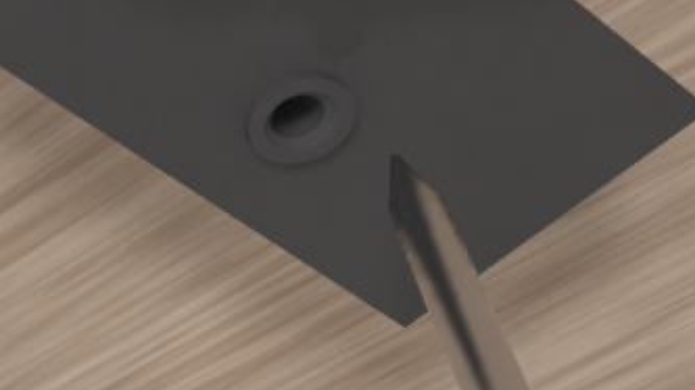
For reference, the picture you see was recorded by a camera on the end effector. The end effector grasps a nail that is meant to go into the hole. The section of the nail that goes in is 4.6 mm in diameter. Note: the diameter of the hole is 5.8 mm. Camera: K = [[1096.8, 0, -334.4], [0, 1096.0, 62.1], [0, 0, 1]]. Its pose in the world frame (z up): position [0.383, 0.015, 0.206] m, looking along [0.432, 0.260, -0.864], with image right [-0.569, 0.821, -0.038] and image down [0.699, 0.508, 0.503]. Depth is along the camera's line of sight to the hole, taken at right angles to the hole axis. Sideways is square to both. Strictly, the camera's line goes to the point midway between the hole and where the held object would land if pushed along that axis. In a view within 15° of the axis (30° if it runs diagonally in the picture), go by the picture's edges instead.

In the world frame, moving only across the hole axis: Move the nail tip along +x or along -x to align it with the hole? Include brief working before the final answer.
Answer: Move right ≈ -4.5 mm, along [-0.99, 0.16, 0.00]
Move farther from the camera ≈ 1.5 mm, along [0.16, 0.99, 0.00]
x: -4.5 × -0.99 + 1.5 × 0.16 = 4.7 mm
So: +x
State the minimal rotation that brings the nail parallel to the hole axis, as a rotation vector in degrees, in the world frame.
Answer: [-2, -14, 0]
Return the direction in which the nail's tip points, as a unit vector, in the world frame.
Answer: [-0.24, 0.03, -0.97]
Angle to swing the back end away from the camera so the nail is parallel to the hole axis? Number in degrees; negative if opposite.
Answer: 0
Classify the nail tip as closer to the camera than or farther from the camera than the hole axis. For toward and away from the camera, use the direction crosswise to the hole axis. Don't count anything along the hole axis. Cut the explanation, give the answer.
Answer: Closer
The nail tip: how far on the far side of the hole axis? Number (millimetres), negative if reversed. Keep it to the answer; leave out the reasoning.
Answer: -1.5
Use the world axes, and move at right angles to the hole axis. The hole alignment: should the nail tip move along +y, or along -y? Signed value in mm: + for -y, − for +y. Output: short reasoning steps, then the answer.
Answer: Move right ≈ -4.5 mm, along [-0.99, 0.16, 0.00]
Move farther from the camera ≈ 1.5 mm, along [0.16, 0.99, 0.00]
y: -4.5 × 0.16 + 1.5 × 0.99 = 0.8 mm
So: -0.8
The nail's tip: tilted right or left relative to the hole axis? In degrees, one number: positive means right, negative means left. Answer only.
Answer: 14
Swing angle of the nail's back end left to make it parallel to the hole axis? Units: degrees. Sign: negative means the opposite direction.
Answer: -14
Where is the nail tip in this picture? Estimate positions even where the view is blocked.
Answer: (394, 156)
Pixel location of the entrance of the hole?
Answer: (301, 122)
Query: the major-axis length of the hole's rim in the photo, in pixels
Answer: 57
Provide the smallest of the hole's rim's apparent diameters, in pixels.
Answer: 40
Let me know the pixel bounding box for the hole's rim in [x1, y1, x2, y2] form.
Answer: [274, 100, 329, 143]
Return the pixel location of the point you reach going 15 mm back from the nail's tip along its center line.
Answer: (444, 274)
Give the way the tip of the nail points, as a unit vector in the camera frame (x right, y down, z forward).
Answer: [0.20, -0.64, 0.74]
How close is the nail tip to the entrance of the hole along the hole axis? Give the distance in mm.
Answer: 12.7 mm
